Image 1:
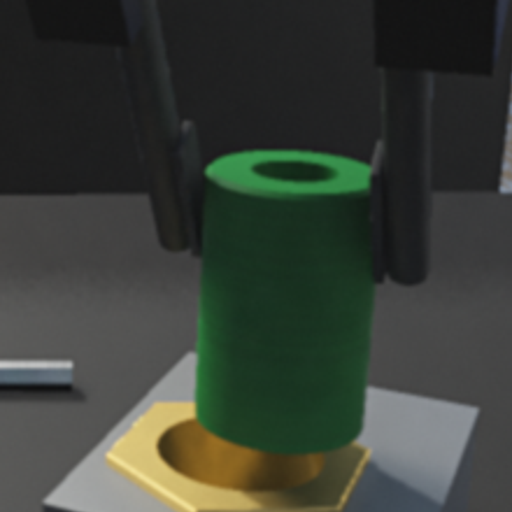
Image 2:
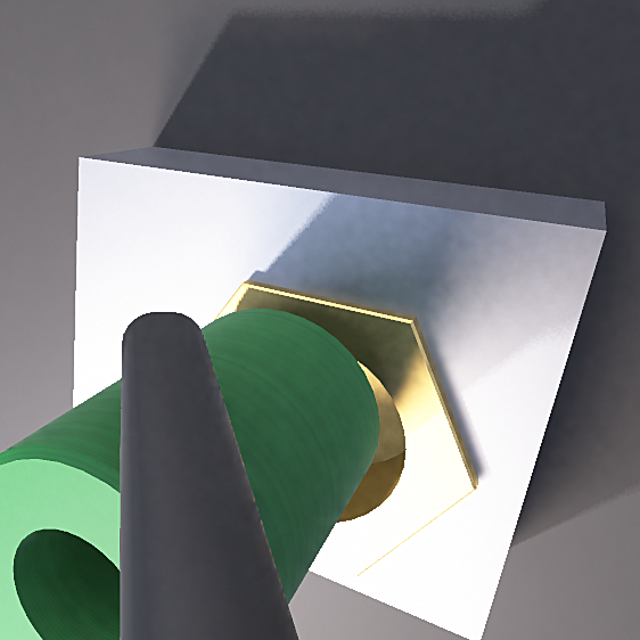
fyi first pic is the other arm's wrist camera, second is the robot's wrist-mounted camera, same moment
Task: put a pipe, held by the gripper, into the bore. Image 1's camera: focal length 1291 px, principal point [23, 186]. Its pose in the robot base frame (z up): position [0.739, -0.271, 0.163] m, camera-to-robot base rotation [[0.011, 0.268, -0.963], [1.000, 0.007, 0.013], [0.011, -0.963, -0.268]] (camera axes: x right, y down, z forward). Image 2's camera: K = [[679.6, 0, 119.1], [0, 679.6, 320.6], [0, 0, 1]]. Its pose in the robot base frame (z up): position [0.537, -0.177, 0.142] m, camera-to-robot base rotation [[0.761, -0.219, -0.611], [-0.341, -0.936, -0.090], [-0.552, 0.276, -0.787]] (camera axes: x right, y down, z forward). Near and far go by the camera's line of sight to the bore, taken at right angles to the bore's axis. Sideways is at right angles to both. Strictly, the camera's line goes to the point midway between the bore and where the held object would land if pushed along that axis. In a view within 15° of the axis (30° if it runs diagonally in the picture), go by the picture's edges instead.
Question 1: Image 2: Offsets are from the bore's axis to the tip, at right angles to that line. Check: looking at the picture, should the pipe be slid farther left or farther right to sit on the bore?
Farther right
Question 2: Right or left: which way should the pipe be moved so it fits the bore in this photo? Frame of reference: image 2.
right
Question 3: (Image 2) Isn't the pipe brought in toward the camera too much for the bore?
Yes
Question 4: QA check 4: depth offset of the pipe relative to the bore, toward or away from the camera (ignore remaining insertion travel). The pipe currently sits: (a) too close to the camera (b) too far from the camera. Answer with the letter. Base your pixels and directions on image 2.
a
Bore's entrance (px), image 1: [239, 450]
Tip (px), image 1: [277, 415]
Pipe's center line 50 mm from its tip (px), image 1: [293, 195]
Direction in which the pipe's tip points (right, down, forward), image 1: [-0.01, 0.96, 0.27]
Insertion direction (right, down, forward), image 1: [-0.01, 0.96, 0.27]
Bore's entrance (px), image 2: [300, 432]
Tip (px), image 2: [269, 410]
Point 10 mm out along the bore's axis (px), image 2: [280, 456]
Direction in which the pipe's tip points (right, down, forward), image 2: [0.55, -0.28, 0.79]
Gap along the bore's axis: 8.5 mm
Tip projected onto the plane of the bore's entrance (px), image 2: [287, 392]
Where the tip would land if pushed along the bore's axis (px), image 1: [275, 451]
